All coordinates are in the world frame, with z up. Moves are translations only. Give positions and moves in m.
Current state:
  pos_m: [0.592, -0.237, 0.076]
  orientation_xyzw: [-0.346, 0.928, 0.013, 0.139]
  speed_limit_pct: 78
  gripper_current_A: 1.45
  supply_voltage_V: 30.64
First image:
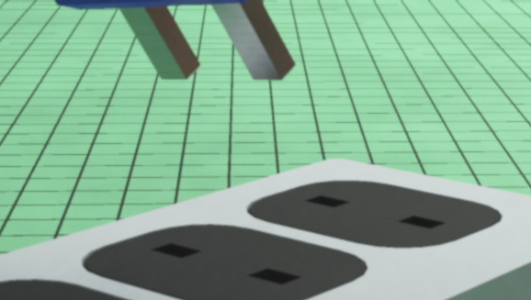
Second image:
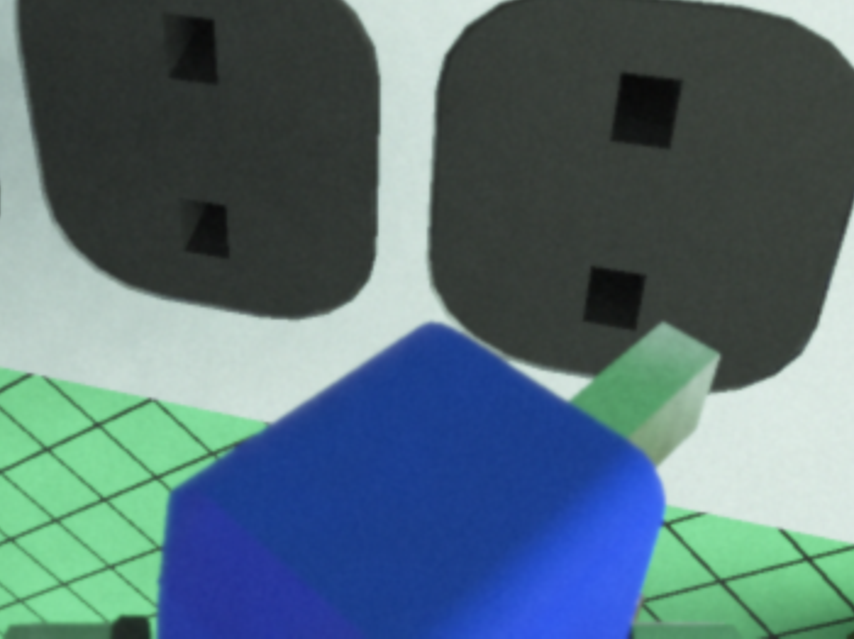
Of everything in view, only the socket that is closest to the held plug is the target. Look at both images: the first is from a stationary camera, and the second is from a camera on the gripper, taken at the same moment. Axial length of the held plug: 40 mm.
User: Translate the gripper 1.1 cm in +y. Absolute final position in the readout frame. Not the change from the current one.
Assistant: [0.592, -0.226, 0.076]
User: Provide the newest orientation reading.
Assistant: [-0.346, 0.928, 0.013, 0.139]
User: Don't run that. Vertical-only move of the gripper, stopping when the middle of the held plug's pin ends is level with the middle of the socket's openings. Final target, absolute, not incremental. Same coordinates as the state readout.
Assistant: [0.592, -0.237, 0.045]
